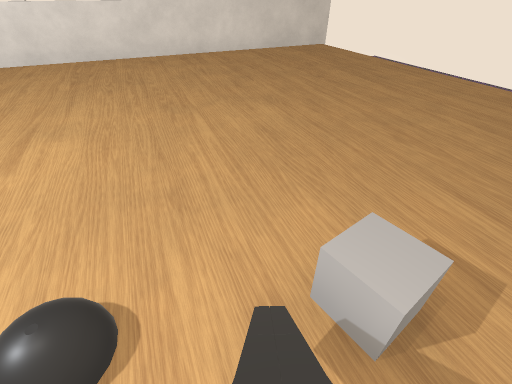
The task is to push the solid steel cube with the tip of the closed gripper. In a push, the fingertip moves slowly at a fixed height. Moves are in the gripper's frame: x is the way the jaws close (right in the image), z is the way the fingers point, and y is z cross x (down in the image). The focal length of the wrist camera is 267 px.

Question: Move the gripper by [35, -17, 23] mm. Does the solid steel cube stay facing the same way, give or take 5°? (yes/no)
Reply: no
